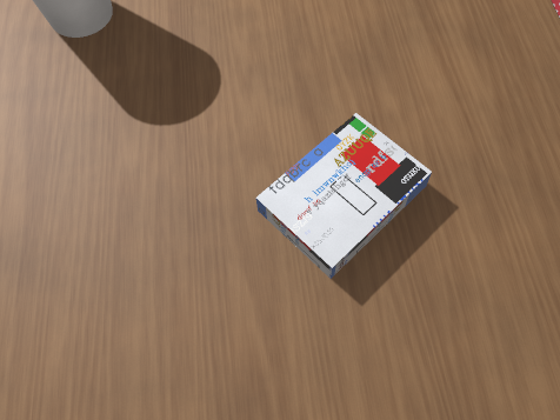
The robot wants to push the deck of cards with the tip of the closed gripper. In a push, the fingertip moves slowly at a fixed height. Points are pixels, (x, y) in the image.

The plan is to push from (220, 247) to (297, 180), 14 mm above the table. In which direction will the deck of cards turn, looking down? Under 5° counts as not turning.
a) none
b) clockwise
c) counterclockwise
b
